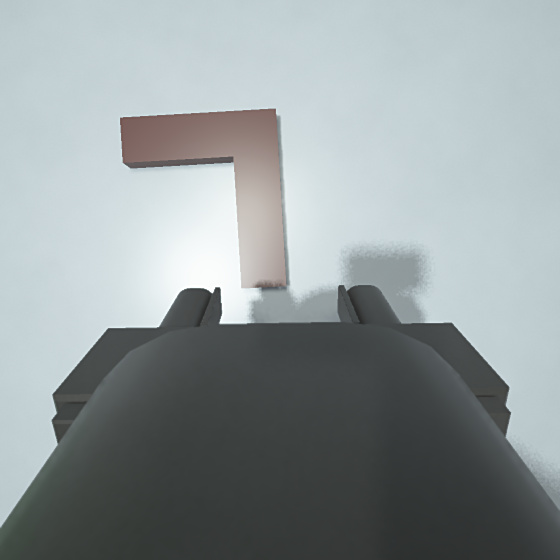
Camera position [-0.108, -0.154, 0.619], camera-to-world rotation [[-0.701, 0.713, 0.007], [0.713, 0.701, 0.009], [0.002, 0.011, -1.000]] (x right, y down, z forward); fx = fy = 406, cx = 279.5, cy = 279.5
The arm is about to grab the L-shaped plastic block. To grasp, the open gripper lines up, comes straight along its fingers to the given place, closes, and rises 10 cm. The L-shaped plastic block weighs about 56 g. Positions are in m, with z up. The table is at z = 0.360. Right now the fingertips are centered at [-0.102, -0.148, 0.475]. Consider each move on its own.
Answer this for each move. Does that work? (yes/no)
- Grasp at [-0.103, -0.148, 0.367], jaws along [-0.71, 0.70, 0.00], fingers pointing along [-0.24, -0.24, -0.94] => no
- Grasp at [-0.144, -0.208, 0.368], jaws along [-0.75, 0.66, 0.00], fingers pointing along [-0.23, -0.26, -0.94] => yes
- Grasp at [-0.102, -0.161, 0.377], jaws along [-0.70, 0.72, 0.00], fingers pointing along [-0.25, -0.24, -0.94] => no
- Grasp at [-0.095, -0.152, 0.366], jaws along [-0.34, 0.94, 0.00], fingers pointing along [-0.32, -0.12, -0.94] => no
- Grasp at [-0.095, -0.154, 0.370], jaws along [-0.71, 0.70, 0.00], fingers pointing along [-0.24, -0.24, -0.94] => yes
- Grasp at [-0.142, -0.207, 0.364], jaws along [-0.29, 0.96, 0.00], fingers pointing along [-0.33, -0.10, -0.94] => no
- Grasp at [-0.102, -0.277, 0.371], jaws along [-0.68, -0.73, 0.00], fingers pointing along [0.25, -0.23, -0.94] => yes
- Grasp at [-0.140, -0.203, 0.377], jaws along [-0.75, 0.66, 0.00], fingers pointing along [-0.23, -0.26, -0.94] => no
